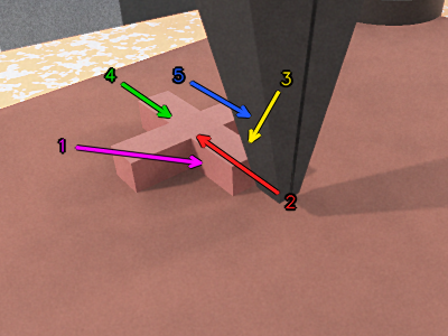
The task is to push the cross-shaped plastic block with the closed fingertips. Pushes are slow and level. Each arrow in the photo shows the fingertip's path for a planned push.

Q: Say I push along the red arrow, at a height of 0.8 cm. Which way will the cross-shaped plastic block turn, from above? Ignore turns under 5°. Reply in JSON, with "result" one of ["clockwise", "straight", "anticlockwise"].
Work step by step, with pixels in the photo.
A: The push goes from [277, 192] to [199, 136].
In the photo, it goes mostly left.
The center of mass is at [197, 138].
The push's line passes through the center of mass.
Pushing left, through the center of mass, slides it with almost no turn.
Answer: {"result": "straight"}
